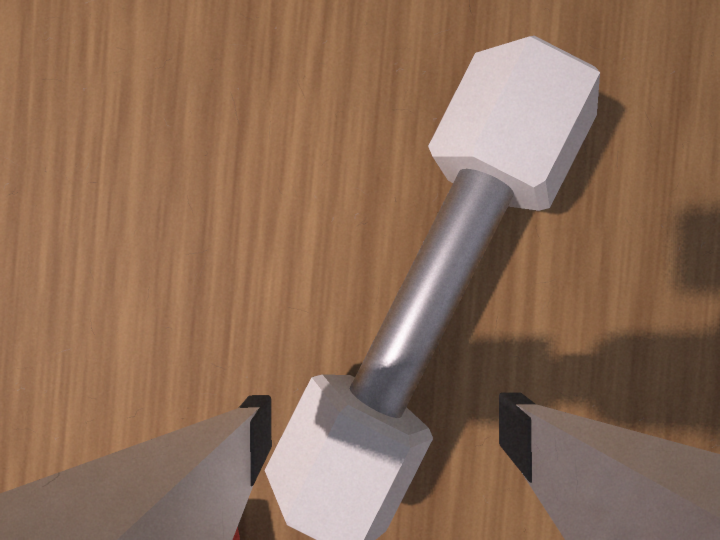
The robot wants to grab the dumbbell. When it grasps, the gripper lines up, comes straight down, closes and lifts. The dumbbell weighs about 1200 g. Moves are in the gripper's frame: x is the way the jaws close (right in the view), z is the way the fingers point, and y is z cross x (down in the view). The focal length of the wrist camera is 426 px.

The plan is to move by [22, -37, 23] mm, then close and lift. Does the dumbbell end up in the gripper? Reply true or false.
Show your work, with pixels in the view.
Open fingertips: [343, 299] and [537, 297]
Their height above the table: 41 mm
Way in: clear.
Between the pads: nothing. They close 4 mm short of it.
Answer: false

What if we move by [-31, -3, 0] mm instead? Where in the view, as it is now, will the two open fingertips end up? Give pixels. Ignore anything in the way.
[173, 415] and [401, 412]

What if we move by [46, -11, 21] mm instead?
[407, 368] and [603, 366]
